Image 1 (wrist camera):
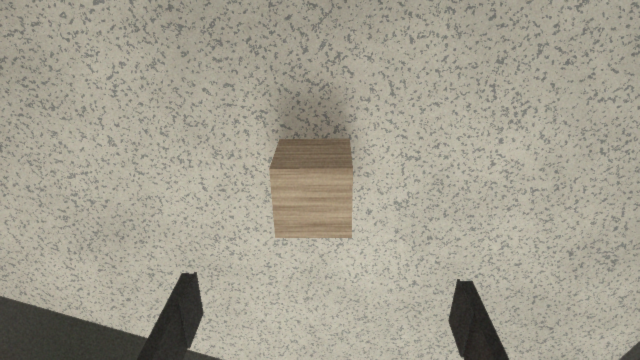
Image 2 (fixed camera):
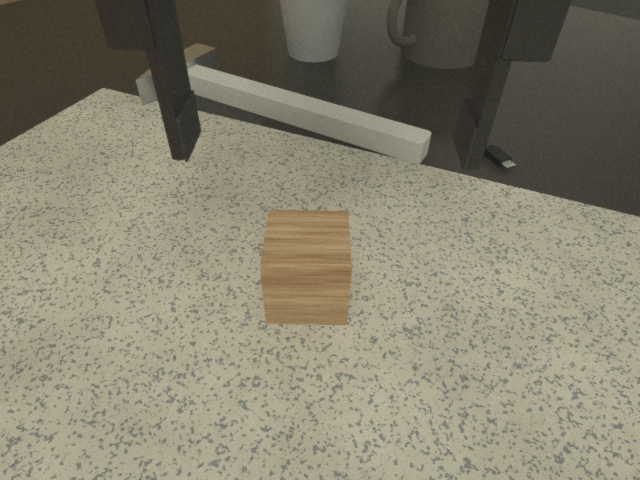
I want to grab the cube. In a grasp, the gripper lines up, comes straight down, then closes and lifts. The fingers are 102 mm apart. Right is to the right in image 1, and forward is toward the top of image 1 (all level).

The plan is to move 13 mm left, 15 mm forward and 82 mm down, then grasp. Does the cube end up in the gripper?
Yes

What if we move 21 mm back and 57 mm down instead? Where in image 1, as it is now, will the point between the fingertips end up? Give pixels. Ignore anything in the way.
(326, 252)

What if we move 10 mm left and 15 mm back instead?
(301, 323)

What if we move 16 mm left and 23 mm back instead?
(288, 335)

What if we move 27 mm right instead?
(392, 298)

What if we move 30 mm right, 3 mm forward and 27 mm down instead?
(392, 252)

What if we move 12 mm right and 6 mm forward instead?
(356, 286)

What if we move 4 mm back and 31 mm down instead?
(326, 255)

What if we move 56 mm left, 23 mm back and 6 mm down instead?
(199, 324)
